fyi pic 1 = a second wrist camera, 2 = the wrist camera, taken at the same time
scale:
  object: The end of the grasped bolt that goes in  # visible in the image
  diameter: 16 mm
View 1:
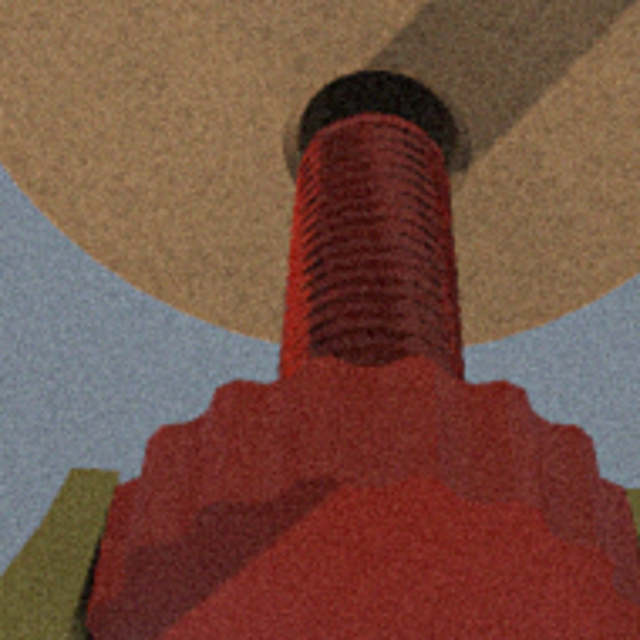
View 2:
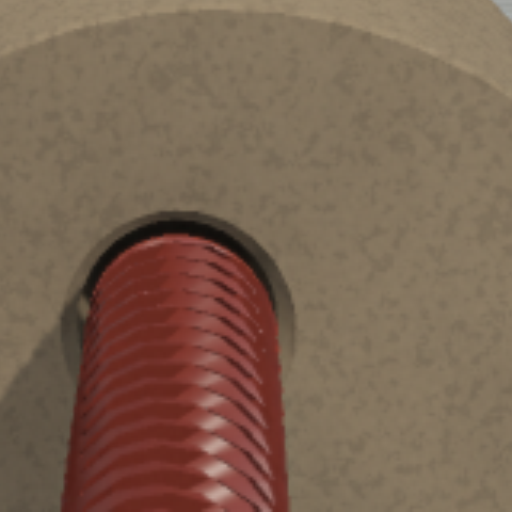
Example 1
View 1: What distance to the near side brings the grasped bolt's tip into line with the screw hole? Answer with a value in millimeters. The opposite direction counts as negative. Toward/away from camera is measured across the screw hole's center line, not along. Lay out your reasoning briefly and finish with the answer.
View 1: leading end at (372, 177), screw hole at (376, 148)
View 2: leading end at (181, 327), screw hole at (178, 330)
Let g be the gap along the axis, d the offset away from view 1's camera, and s the offset to the right in view 1
s ≈ 0.2 mm
In view 1 it looks 3.0 mm out along the axis: 0.47 g + 0.88 d = 3.0
In view 2 it looks -0.2 mm out along the axis: 0.46 g - 0.87 d - 0.2 s = -0.2
Solving: g = 3.0 mm, d = 1.8 mm
Answer: 1.8
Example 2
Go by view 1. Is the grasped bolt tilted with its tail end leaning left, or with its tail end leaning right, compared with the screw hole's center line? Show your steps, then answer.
Leading end at (372, 177)
50 mm back along its center line: (370, 489)
If it were straight, that would be at (315, 488)
The difference has a component of 55.0 px right
At about 13.08 px/mm, that's 55.0 / 13.08 = 4.2 mm
Its tail end leans asin(4.2 / 50) = 5° that way, so its leading end points left
Answer: right
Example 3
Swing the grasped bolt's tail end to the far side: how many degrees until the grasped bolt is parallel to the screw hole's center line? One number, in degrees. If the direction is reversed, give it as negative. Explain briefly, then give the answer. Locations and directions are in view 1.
If it were straight, the grasped bolt would be seen about 29° from end-on
It's seen about 29° from end-on
Its tail end leans 29 - 29 = 0°
Answer: 0
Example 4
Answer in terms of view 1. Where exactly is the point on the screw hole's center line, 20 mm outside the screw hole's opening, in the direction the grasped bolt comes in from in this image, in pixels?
(358, 248)
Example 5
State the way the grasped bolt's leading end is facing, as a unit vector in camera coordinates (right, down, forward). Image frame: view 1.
[0.00, -0.34, 0.94]
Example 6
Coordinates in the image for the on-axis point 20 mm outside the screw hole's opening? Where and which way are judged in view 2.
(197, 474)
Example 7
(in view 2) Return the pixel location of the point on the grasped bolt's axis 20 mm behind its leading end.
(176, 475)
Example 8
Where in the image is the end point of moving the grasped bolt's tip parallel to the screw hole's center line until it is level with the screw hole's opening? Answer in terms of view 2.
(178, 308)
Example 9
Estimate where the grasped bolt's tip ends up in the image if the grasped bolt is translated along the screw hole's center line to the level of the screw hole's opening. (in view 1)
(375, 163)
